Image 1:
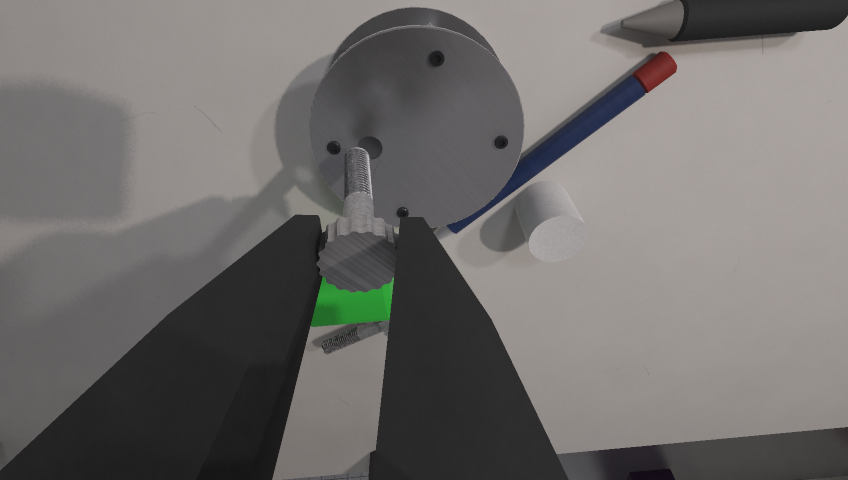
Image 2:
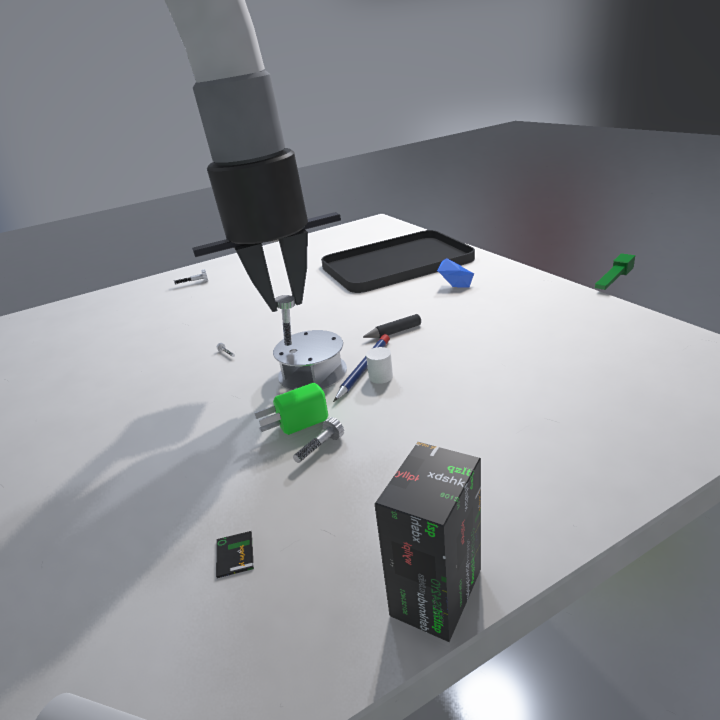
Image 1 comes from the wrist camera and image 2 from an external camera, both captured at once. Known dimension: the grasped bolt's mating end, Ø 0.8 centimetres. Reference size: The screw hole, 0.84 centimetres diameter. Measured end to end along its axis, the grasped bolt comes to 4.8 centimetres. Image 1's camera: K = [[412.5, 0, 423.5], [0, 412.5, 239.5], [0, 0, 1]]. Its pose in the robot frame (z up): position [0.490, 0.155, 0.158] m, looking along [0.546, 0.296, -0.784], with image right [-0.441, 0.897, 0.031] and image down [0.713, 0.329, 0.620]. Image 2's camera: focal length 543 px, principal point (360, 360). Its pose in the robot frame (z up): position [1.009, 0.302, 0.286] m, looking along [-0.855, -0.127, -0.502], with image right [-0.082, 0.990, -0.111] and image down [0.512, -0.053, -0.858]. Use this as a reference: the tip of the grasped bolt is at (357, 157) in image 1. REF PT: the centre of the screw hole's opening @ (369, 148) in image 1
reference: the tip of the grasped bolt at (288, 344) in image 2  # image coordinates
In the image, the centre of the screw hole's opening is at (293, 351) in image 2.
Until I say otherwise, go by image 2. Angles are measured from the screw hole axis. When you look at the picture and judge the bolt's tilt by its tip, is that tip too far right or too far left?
The tip is too far left.
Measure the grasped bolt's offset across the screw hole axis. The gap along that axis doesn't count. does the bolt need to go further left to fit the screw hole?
no
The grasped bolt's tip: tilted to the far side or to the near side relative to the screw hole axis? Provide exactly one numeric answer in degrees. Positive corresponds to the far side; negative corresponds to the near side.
1
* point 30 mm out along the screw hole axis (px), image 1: (362, 196)
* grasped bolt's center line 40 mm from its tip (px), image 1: (359, 240)
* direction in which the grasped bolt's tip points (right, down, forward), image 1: [-0.14, -0.65, 0.75]
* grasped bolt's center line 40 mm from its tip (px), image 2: (285, 306)
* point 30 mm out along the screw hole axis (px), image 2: (287, 324)
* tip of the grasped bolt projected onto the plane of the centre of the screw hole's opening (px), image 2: (289, 351)
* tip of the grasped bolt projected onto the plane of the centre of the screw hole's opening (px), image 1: (359, 145)
